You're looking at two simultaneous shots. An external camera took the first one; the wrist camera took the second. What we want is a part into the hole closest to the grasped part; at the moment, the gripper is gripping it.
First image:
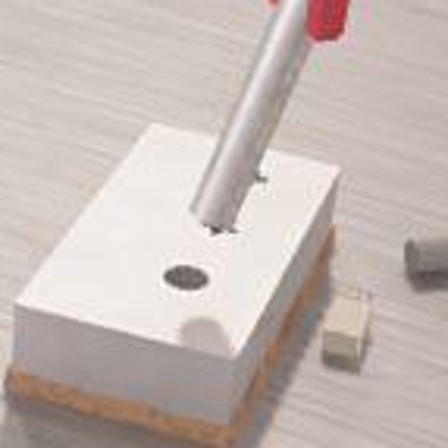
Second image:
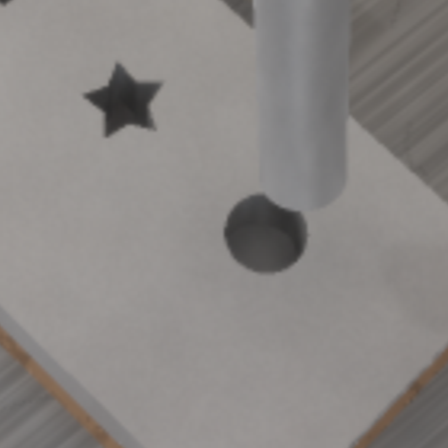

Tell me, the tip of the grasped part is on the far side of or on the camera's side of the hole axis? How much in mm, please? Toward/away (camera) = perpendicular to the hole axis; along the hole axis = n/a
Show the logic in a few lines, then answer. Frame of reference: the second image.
The second image: lower end at (302, 176), hole at (266, 233)
The first image: lower end at (210, 219), hole at (186, 277)
Let g be the gap along the axis, d the offset away from the second image's camera, and s the offset to the right in the second image
s ≈ 2.4 mm
In the second image it looks 7.5 mm out along the axis: 0.27 g + 0.96 d - 0.02 s = 7.5
In the first image it looks 12.9 mm out along the axis: 0.85 g + 0.12 d - 0.52 s = 12.9
Solving: g = 16.2 mm, d = 3.3 mm
So: 3.3 mm to the far side
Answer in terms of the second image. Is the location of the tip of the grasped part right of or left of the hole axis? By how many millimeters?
2.4 mm right
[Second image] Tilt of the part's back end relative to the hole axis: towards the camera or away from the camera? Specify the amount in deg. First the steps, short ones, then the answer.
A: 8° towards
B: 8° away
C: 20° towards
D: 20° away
Lower end at (302, 176)
20 mm back along its center line: (302, 62)
If it were straight, that would be at (319, 123)
The difference has a component of 58.3 px away from the camera
At about 8.61 px/mm, that's 58.3 / 8.61 = 6.8 mm
Its back end leans asin(6.8 / 20) = 20° that way, so its lower end points towards the camera
So: D
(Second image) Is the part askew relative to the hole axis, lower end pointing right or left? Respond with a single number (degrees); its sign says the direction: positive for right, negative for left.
10
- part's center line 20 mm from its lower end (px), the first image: (247, 133)
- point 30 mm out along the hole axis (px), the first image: (199, 156)
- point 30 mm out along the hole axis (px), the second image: (284, 161)
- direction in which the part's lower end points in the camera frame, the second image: [0.07, 0.65, 0.76]
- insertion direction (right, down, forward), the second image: [0.00, 0.32, 0.95]
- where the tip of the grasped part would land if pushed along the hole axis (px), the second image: (291, 214)
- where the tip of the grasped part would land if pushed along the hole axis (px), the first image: (203, 283)
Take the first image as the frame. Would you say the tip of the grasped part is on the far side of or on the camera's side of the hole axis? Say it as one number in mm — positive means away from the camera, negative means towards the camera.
-1.6
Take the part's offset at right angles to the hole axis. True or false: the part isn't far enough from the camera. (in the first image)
True
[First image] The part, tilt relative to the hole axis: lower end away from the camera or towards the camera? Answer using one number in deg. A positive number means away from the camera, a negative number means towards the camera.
-15
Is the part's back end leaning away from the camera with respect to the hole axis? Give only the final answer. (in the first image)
yes
